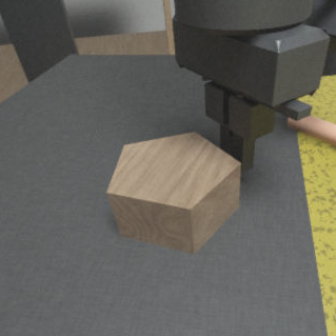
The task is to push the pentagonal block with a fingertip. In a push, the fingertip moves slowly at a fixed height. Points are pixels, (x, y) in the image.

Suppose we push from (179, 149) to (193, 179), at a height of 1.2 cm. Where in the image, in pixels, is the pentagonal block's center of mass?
(174, 188)

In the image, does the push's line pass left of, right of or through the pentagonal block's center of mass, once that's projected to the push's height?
Right of it

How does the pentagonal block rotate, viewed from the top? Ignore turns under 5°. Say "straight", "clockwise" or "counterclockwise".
clockwise
